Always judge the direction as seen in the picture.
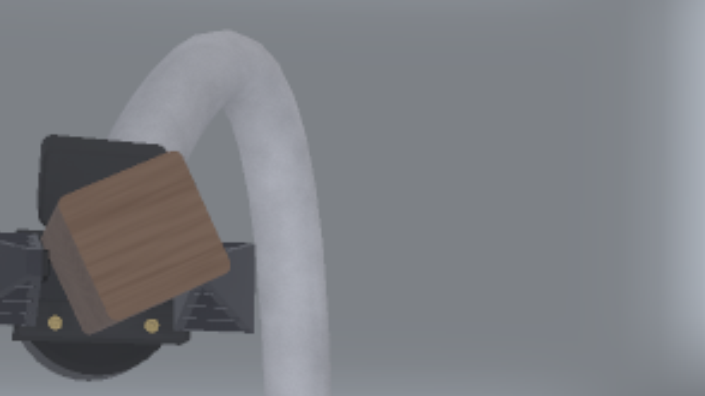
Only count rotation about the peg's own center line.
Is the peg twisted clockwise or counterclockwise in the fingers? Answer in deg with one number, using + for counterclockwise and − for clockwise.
+26
